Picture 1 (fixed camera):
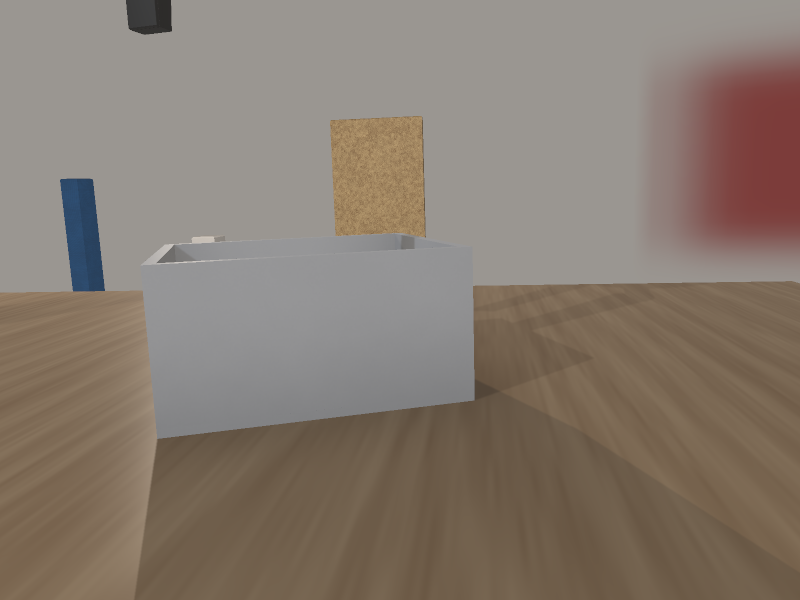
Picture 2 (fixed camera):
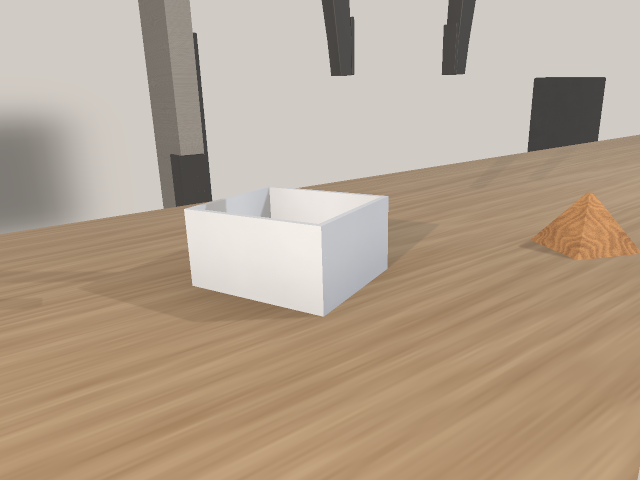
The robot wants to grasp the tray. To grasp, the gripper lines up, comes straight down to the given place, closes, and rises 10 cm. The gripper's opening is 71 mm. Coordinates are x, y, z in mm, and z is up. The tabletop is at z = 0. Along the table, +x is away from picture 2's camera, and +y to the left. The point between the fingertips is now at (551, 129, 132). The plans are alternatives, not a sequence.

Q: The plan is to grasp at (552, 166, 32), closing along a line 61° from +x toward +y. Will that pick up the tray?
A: Yes.

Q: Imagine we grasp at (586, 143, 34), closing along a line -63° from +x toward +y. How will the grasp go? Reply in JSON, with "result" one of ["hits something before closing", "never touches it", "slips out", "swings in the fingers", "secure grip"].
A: {"result": "secure grip"}

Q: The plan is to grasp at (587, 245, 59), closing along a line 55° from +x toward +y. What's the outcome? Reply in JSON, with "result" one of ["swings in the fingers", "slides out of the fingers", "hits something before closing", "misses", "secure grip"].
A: {"result": "misses"}

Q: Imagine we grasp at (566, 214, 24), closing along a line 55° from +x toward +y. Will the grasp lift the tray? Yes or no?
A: No

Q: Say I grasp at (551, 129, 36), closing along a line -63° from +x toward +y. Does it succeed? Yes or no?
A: No

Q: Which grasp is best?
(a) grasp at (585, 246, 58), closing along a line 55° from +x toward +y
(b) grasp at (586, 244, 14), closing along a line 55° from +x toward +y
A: (b)

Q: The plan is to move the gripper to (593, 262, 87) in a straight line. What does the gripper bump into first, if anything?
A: Nothing

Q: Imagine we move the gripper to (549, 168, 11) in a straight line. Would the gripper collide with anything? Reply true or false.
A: true

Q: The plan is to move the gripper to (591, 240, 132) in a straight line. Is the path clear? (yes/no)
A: yes
